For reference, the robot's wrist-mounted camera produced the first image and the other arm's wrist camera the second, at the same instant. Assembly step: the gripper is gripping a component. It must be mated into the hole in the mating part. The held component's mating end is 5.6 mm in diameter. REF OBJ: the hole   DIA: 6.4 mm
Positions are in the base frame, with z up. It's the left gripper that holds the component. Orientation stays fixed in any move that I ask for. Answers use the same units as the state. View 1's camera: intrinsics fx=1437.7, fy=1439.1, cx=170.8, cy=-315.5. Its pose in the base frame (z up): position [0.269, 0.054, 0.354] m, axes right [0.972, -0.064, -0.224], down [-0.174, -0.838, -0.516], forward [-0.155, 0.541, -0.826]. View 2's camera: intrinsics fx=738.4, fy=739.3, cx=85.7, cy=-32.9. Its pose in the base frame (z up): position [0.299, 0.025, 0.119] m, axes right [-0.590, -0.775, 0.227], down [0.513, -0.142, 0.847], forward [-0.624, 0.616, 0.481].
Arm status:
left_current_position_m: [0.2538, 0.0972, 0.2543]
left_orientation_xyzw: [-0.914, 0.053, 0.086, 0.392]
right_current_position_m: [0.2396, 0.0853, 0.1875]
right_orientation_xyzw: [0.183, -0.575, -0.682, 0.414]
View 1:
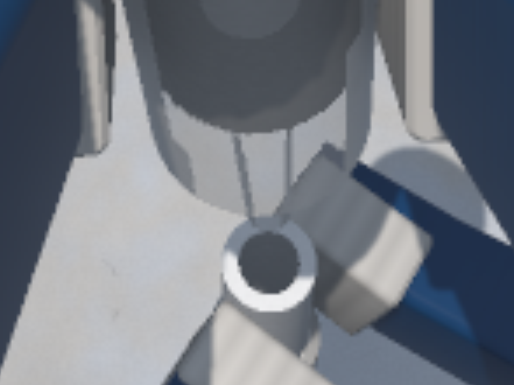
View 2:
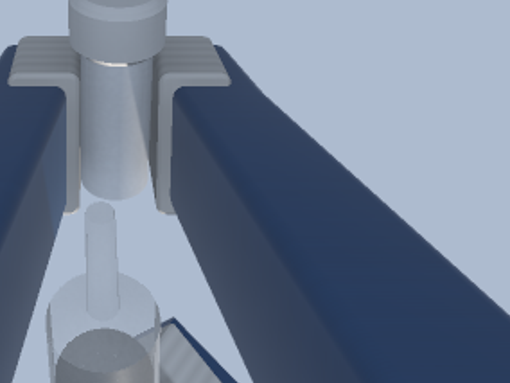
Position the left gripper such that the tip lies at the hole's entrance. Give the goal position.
[0.2522, 0.0937, 0.2466]
